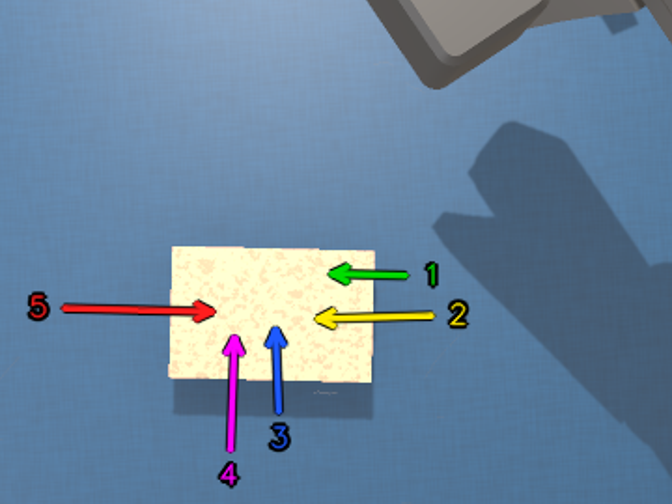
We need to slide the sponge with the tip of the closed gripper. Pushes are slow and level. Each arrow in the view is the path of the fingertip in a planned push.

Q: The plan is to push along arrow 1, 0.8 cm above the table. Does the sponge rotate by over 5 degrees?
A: Yes
